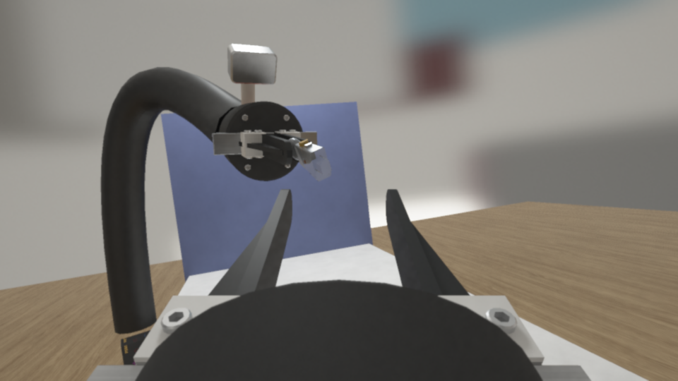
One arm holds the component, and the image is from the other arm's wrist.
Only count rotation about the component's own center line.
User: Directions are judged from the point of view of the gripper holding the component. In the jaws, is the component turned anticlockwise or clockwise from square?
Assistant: clockwise

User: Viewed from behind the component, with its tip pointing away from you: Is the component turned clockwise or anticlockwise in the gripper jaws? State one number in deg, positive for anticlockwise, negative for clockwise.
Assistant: -19

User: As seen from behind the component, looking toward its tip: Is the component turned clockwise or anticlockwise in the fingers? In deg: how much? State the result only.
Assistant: 19° clockwise

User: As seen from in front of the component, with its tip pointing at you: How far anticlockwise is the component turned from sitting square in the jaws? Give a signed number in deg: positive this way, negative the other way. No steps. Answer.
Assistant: 19
